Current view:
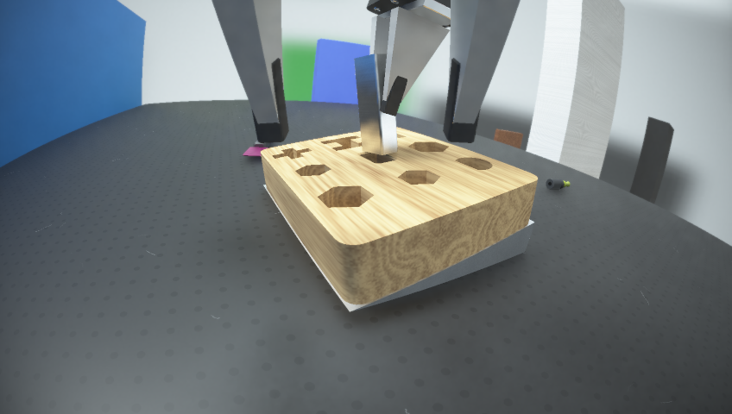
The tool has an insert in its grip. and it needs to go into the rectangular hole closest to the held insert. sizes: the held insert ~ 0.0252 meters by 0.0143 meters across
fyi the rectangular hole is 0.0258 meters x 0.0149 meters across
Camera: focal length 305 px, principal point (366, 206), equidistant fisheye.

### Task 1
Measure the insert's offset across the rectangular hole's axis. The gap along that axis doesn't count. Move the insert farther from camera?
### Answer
No
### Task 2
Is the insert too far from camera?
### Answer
Yes
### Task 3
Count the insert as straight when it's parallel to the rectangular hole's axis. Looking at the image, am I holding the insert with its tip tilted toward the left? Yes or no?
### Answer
No
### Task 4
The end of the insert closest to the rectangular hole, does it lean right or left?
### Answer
It leans right.
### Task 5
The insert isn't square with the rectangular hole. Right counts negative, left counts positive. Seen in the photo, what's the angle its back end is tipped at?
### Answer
3.0°
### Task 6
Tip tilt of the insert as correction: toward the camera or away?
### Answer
As correction, the tip should be tilted 4.5° away from the camera.
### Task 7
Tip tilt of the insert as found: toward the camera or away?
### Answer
As found, the tip is tilted 4.5° toward the camera.
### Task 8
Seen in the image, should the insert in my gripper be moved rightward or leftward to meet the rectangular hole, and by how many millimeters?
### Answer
Leftward, 2.0 mm
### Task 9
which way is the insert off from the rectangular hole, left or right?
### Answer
right
